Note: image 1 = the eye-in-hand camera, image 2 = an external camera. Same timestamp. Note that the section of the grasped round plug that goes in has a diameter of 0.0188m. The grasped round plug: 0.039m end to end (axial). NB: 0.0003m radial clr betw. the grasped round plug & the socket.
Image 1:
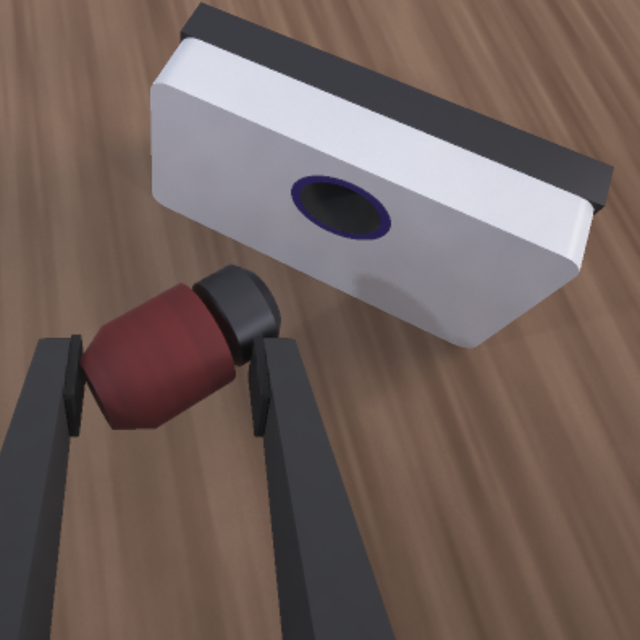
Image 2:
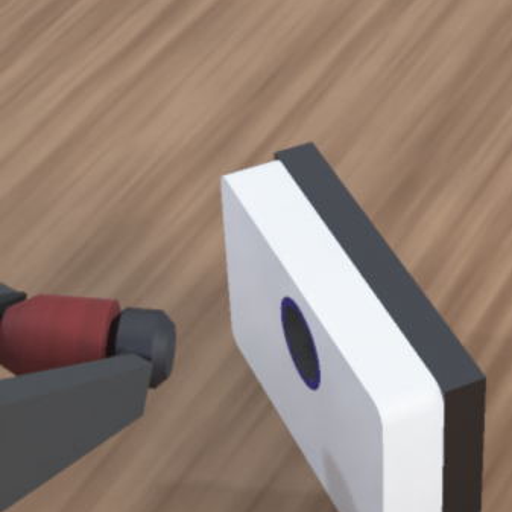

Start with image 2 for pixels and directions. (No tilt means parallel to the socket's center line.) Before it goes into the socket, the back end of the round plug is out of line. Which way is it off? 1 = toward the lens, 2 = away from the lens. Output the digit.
2

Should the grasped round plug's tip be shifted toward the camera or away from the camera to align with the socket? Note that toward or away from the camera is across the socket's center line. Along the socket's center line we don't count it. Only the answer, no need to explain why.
Toward

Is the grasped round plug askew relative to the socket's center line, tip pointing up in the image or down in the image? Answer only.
Down

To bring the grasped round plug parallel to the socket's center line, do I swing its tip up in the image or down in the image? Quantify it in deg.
Up, 23°

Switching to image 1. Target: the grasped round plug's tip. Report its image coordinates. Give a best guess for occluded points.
[261, 298]

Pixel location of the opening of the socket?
[339, 209]

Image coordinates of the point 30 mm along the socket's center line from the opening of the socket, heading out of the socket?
[288, 320]

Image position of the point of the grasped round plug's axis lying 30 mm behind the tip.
[135, 372]

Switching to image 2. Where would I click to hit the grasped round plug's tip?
[170, 350]

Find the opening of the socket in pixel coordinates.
[300, 343]

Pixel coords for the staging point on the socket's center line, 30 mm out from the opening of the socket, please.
[182, 382]

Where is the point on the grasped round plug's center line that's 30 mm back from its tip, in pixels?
[43, 340]

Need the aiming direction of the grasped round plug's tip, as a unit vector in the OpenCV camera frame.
[1.00, 0.08, 0.02]

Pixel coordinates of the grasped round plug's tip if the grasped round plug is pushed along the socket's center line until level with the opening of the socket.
[288, 312]

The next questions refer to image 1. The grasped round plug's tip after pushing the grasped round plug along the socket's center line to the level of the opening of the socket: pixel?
[315, 186]

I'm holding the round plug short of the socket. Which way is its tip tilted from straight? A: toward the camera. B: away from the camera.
B

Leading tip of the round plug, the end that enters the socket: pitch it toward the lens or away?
Toward the lens
